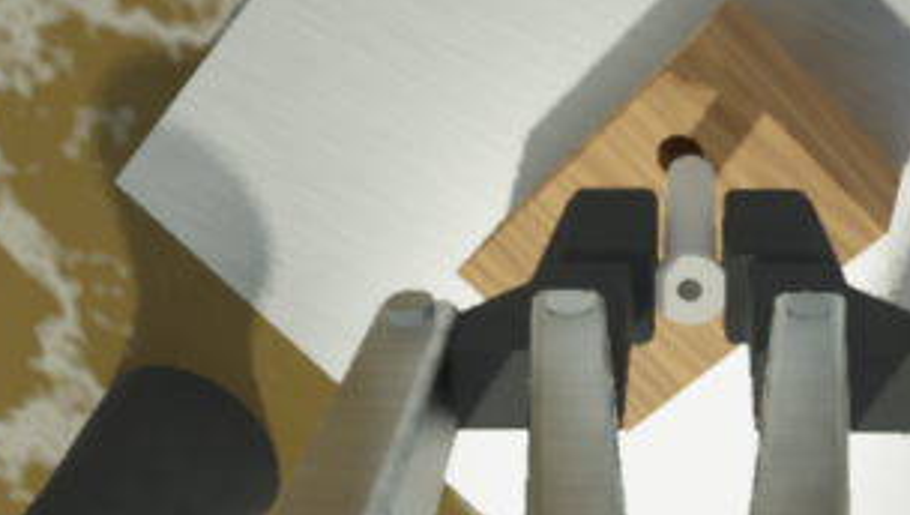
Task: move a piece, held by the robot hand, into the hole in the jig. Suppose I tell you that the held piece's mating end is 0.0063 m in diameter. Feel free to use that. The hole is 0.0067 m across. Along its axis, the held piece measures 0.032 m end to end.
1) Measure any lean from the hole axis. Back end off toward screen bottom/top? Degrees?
Toward screen top, 2°
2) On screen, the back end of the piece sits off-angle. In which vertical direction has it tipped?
Up
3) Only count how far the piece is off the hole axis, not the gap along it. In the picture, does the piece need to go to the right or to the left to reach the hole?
It needs to go to the left.
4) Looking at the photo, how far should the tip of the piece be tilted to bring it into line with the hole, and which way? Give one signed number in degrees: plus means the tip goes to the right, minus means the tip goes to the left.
14°
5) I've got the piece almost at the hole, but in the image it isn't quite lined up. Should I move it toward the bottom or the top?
top
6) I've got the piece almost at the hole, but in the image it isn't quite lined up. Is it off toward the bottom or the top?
bottom
